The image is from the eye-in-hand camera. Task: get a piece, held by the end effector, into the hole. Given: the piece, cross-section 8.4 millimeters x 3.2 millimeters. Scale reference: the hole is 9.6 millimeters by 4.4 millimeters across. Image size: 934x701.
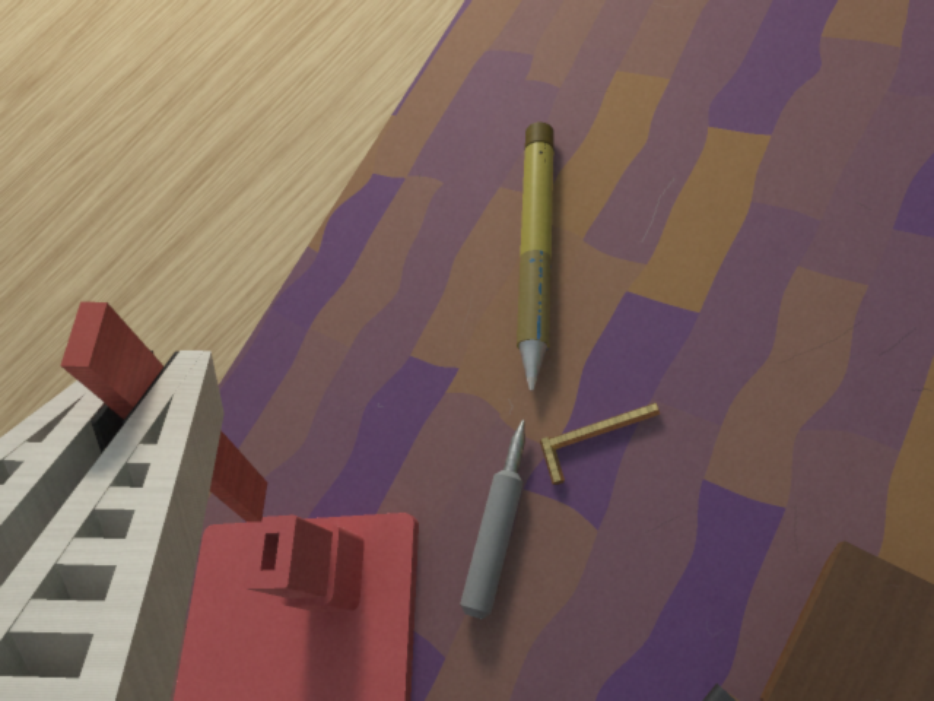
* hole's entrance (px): [270, 551]
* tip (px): [257, 502]
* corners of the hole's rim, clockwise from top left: [265, 533], [279, 532], [274, 570], [260, 570]
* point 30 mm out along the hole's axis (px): [195, 527]
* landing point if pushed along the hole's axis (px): [342, 537]
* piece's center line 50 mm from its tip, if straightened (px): [61, 421]
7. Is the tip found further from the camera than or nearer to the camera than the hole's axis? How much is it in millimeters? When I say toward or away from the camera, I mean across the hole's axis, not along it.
nearer, 19.1 mm
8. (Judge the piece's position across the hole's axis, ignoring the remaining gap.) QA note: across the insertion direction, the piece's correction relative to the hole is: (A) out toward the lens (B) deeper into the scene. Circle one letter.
B
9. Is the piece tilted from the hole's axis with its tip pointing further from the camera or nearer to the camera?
further
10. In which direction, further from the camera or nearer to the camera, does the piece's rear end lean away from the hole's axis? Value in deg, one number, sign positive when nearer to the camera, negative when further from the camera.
+17
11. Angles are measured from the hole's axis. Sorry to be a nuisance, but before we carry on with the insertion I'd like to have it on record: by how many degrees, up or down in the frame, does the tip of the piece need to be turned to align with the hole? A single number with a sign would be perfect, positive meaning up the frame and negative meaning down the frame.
+7°
